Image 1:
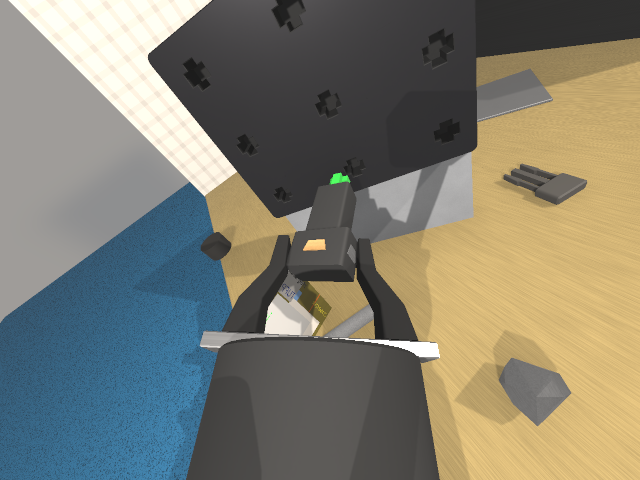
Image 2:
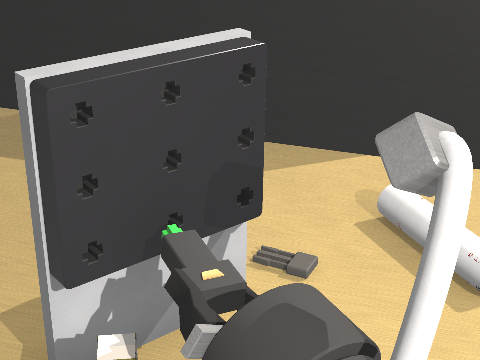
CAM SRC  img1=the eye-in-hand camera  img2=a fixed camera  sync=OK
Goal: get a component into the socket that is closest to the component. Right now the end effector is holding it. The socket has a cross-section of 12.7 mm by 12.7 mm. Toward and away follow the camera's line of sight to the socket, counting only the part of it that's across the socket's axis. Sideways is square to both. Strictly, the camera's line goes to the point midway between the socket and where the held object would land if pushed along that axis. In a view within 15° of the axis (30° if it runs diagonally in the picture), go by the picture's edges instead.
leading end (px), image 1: (340, 179)
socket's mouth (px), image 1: (354, 167)
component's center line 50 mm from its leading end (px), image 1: (324, 247)
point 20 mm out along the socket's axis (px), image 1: (355, 185)
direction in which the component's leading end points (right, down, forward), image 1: [0.21, -0.84, 0.51]
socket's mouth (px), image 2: (174, 223)
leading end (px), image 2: (170, 232)
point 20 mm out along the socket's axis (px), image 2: (194, 236)
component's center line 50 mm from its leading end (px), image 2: (206, 284)
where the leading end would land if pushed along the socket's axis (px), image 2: (161, 226)
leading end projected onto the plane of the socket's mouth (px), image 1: (340, 171)
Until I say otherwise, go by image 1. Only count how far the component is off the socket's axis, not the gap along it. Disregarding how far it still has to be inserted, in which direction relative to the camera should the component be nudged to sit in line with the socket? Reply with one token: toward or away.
toward
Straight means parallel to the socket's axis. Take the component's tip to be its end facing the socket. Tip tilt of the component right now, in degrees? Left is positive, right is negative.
-10°
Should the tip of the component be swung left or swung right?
It should be swung left.
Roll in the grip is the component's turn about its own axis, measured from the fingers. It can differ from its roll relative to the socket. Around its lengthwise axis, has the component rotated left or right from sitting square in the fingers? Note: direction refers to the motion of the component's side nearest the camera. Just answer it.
left
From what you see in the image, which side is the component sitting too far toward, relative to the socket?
The left
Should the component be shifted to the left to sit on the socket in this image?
No
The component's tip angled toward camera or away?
toward
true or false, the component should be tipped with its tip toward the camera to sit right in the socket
false
